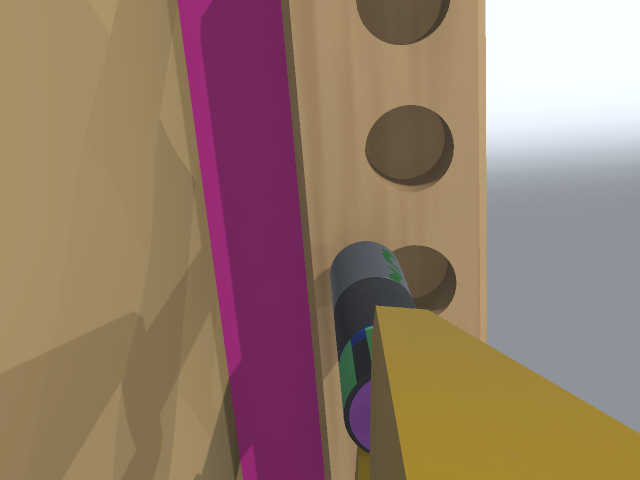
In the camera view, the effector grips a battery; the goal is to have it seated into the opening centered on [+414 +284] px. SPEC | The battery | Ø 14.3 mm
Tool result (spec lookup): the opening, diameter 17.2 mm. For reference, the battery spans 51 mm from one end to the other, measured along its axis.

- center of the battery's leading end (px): (365, 273)
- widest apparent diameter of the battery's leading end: 70 px
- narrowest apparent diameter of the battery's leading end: 64 px
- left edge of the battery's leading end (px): (330, 279)
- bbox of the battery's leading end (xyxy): [330, 240, 400, 305]
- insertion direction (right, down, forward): [0.07, -0.30, 0.95]
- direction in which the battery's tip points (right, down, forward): [0.00, -0.32, 0.95]
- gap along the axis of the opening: 3 mm
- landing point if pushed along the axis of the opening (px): (364, 268)
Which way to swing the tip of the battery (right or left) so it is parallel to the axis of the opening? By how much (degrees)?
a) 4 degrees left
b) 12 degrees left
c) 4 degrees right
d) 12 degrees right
c
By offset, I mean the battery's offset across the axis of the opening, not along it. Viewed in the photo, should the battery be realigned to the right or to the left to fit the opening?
Right
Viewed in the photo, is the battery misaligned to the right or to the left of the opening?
Left
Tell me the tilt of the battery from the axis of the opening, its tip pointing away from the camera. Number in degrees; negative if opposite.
-2
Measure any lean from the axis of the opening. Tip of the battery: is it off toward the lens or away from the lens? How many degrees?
Toward the lens, 2°
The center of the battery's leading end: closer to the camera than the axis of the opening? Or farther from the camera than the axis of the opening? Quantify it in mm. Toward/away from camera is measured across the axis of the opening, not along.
5 mm closer
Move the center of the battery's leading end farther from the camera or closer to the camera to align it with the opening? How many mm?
5 mm farther
